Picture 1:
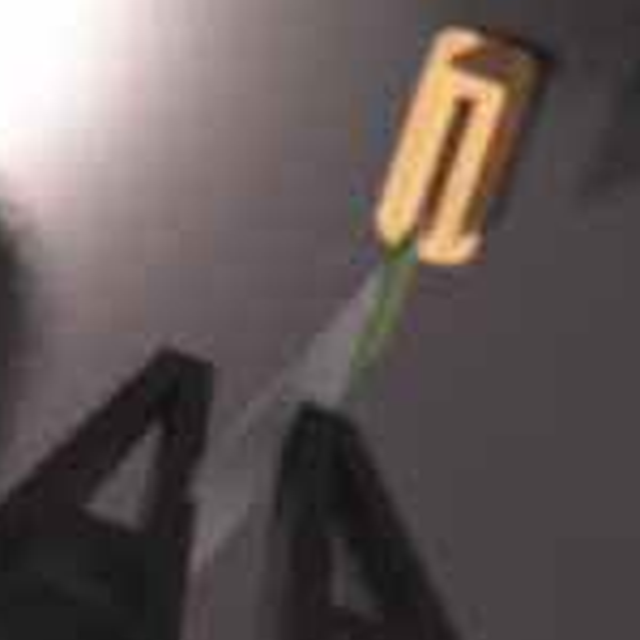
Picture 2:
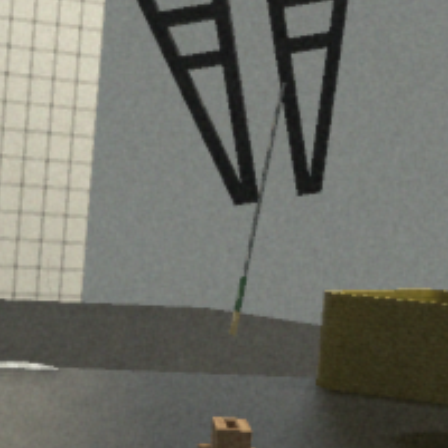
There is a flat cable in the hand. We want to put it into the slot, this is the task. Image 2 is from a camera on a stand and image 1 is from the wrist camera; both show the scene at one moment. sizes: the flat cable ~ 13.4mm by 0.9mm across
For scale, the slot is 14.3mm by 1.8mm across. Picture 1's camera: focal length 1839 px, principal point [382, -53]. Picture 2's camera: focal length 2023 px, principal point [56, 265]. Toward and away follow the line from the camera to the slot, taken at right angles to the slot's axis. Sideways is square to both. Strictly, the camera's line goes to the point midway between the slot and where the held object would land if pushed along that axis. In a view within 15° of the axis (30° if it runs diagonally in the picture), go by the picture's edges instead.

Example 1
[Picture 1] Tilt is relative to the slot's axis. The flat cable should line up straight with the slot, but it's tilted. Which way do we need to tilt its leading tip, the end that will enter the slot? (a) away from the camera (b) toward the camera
a
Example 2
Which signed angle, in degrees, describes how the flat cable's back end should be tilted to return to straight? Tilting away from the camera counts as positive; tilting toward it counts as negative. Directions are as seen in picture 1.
-4°
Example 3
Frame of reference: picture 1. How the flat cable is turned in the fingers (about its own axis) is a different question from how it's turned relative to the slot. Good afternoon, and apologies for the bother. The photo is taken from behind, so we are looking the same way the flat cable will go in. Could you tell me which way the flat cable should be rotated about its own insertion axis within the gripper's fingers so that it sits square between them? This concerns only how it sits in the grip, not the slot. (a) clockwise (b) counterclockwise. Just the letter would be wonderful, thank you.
a
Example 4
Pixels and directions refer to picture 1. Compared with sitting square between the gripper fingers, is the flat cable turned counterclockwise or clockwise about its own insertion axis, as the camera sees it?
Counterclockwise
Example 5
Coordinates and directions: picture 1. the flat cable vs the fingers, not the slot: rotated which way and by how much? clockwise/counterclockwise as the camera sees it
counterclockwise, 6°
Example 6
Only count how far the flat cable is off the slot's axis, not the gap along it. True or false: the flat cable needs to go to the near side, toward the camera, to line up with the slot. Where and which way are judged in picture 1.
True
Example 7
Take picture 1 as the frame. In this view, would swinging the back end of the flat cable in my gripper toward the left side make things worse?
Yes
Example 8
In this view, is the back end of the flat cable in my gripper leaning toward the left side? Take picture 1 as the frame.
Yes
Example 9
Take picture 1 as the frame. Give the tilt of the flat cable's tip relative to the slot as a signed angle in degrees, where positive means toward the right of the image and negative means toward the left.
+6°
